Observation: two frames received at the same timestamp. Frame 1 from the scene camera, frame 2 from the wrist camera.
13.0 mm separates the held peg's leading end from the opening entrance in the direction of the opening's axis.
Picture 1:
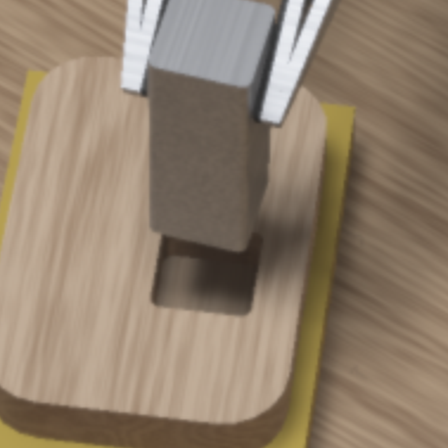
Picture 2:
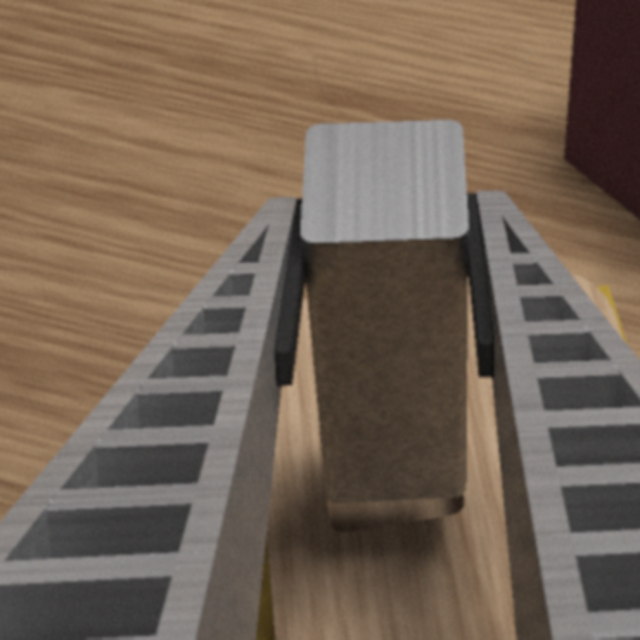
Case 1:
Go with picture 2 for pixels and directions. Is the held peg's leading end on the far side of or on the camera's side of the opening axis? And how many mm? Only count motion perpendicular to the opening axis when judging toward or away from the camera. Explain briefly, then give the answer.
Picture 2: tip at (395, 439), opening at (390, 464)
Picture 1: tip at (209, 202), opening at (206, 269)
Let g be the gap along the axis, d the offset away from picture 2's camera, and s the offset to the right in picture 2
s ≈ 0.8 mm
In picture 2 it looks 3.0 mm out along the axis: 0.56 g + 0.83 d = 3.0
In picture 1 it looks 11.4 mm out along the axis: 0.55 g - 0.8 d + 0.21 s = 11.4
Solving: g = 13.0 mm, d = -5.1 mm
Final answer: Camera's side, 5.1 mm

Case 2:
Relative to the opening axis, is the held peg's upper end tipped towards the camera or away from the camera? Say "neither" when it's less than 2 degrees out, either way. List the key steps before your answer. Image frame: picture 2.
Tip at (395, 439)
30 mm back along its center line: (389, 283)
If it were straight, that would be at (391, 282)
The difference has a component of 0.8 px towards the camera
At about 6.88 px/mm, that's 0.8 / 6.88 = 0.1 mm
Its upper end leans asin(0.1 / 30) = 0° that way
Final answer: neither

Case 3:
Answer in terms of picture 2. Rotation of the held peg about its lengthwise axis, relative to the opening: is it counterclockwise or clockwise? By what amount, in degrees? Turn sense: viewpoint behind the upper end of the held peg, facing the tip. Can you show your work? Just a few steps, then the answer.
Across its tip, its midline runs from (327, 442) to (464, 436)
Matched to the opening, that would run from (327, 450) to (463, 428)
So it's rolled about 8° clockwise
Final answer: Clockwise, 8 degrees
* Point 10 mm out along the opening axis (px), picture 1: (206, 236)
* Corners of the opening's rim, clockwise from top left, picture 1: (163, 221), (264, 233), (250, 317), (148, 305)
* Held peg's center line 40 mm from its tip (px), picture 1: (211, 62)
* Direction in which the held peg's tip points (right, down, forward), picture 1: [-0.01, 0.59, 0.81]
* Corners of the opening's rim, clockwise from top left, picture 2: (317, 419), (444, 400), (467, 512), (331, 534)
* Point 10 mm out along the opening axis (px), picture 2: (389, 419)
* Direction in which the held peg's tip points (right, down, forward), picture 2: [-0.03, 0.78, 0.63]
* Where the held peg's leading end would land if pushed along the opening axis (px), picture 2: (397, 498)
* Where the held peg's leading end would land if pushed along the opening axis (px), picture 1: (209, 244)

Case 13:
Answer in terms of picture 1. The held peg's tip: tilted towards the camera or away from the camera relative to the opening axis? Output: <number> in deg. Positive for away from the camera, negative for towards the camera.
0

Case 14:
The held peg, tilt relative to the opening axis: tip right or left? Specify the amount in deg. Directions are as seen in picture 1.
Left, 1 degree

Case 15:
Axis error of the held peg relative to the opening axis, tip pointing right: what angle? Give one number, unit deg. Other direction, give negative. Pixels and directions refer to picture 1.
-1
